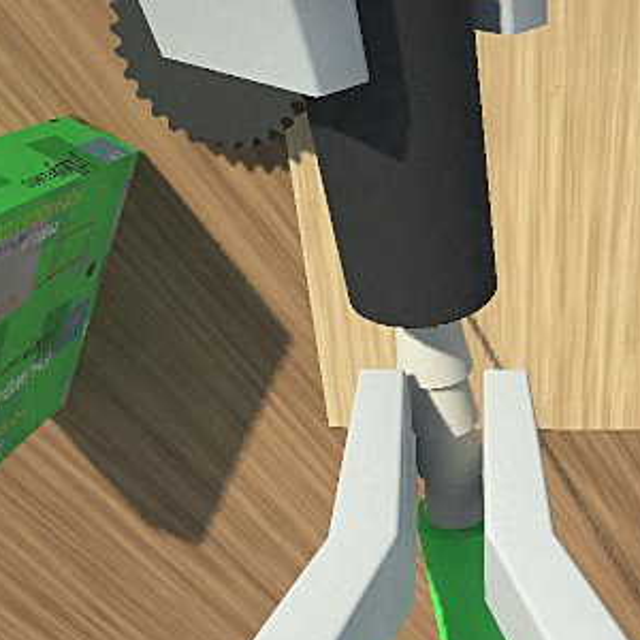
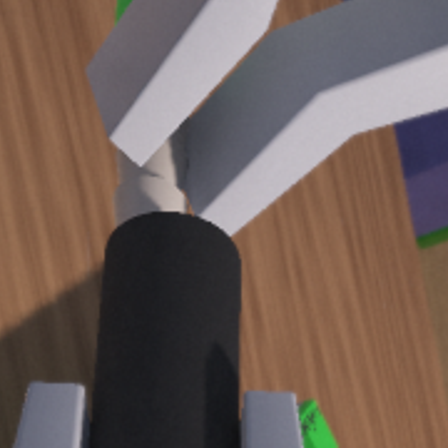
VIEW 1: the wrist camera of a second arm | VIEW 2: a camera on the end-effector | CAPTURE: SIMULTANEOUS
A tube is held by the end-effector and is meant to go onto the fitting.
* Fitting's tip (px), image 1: [426, 314]
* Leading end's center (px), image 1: [424, 292]
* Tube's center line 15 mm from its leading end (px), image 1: [398, 129]
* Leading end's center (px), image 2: [173, 259]
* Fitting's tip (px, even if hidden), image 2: [147, 249]
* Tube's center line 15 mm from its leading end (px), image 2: [168, 375]
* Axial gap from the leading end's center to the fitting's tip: 5.1 mm
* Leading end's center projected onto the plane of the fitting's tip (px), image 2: [174, 224]
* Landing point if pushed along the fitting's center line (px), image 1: [431, 337]
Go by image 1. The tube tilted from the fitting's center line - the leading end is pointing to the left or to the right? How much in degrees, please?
0°
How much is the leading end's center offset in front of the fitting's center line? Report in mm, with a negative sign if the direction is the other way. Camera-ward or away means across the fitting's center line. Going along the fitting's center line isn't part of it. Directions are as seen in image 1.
5.1
